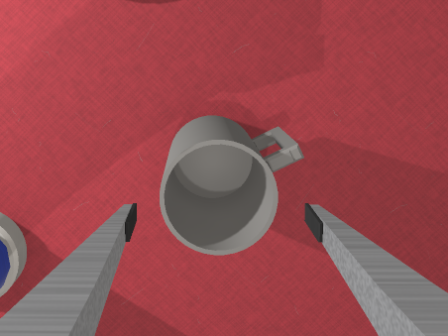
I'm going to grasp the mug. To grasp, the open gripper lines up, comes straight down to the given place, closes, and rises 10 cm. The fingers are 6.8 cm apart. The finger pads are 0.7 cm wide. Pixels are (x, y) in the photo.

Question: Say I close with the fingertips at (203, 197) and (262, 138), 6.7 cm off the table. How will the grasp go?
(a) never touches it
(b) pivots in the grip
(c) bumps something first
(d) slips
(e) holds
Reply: e
